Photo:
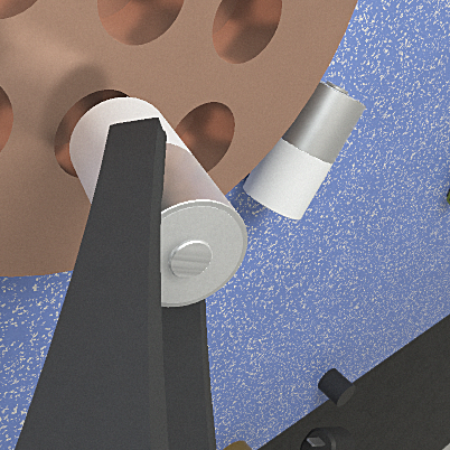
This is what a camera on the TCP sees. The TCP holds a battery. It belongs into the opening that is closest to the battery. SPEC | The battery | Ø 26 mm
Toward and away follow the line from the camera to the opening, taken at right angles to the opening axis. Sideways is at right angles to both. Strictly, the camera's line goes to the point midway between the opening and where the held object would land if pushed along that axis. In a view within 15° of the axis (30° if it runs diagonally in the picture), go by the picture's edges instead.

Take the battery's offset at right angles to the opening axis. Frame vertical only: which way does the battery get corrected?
Toward the bottom

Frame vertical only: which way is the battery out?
Toward the top

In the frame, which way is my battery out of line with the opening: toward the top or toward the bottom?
top

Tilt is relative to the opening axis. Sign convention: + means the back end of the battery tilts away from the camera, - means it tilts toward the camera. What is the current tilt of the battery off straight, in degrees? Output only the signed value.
-14

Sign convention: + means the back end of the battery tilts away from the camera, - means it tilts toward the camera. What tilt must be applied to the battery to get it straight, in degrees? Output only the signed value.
+14

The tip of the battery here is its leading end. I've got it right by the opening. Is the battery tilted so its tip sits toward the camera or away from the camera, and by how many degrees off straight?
Tip away from the camera, 14°

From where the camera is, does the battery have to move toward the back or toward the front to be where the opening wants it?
back

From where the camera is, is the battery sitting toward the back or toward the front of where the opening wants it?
front

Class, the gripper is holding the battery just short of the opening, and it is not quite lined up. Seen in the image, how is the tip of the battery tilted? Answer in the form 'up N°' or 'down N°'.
up 10°

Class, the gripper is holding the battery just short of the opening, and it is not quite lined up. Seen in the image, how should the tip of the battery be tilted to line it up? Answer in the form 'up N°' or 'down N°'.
down 10°
